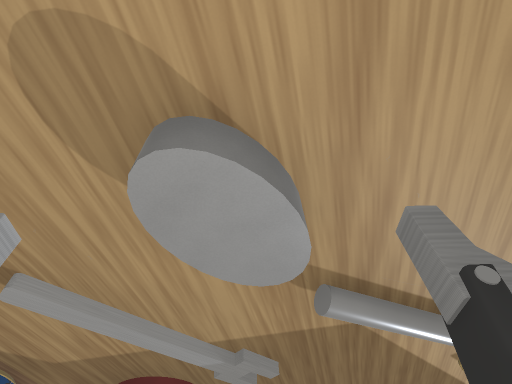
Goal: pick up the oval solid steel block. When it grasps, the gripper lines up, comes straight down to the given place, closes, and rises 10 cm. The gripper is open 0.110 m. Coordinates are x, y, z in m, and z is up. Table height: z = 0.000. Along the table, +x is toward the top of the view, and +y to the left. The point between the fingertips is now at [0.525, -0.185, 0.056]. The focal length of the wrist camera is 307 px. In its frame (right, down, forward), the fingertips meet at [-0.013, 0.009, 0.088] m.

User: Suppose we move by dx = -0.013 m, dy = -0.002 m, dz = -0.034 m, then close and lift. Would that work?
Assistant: No
